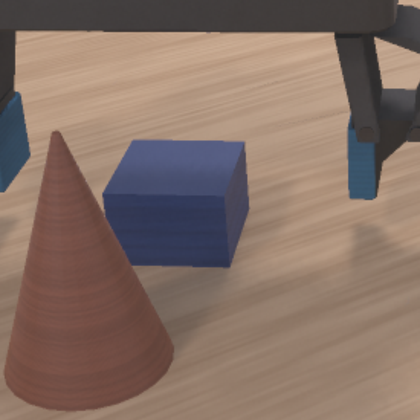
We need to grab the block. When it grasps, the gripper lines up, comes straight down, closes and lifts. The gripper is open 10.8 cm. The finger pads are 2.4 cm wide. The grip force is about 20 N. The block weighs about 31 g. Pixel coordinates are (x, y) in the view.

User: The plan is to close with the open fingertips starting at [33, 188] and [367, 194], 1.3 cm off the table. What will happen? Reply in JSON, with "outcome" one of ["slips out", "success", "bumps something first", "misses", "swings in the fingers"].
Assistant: {"outcome": "success"}
